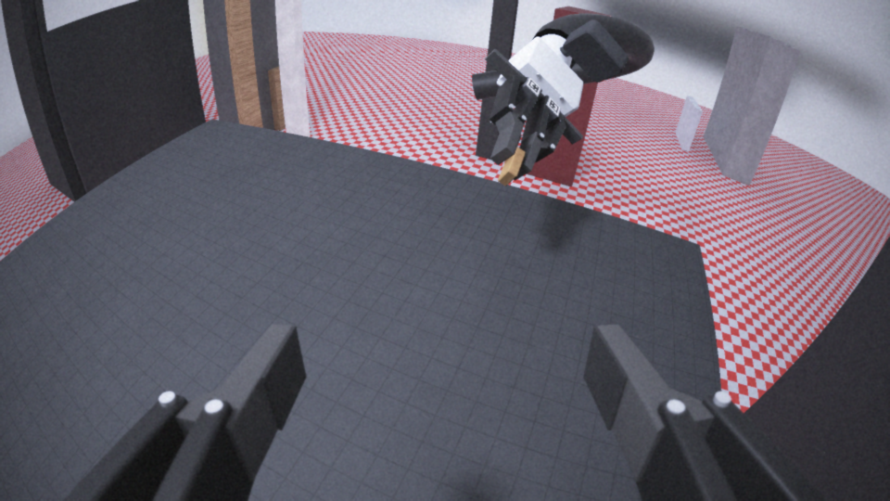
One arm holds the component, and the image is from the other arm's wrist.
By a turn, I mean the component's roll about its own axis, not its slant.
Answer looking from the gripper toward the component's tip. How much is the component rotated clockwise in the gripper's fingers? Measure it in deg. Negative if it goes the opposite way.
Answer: 10.2
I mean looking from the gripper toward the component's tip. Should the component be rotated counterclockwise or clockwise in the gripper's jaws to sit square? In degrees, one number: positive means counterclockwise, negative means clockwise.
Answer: 10.2
